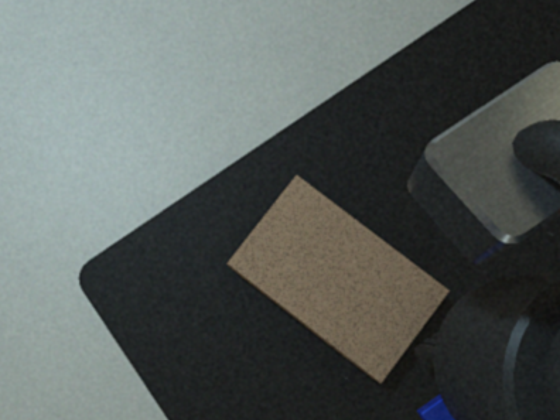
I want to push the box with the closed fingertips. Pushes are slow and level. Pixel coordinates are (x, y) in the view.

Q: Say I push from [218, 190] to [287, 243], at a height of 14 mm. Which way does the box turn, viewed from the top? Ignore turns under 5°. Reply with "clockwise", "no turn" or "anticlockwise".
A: no turn
